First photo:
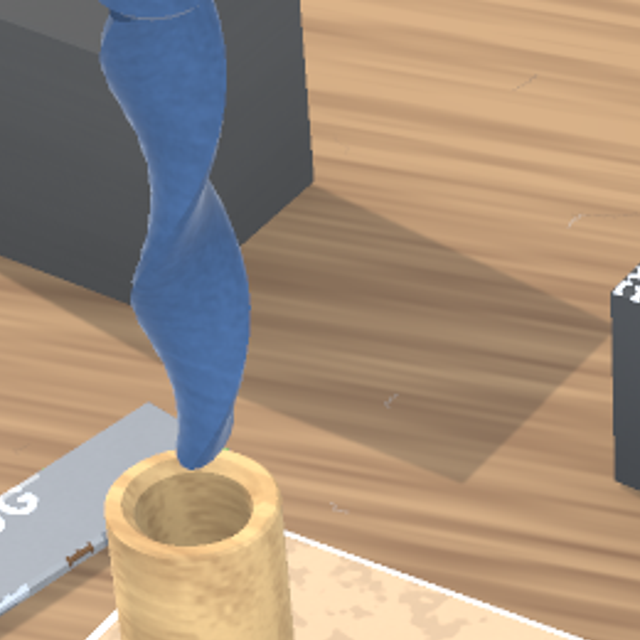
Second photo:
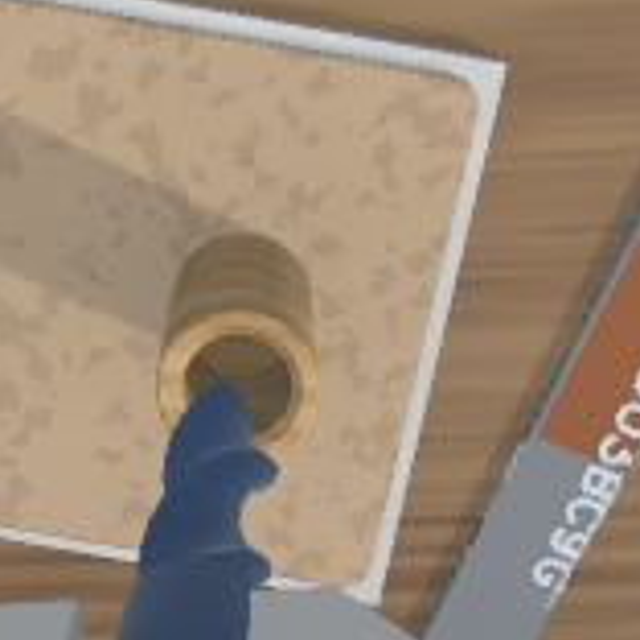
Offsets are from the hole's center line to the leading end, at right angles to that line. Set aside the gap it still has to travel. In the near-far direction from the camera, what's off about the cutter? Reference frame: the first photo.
It's too far from the camera.
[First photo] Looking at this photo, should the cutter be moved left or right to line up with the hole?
It should be moved left.
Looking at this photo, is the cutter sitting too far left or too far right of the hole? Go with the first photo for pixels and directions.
It's sitting too far right.
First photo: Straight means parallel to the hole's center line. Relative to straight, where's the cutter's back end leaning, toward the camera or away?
It's leaning toward the camera.
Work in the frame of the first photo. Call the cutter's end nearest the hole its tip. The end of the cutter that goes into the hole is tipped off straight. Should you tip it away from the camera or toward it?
toward
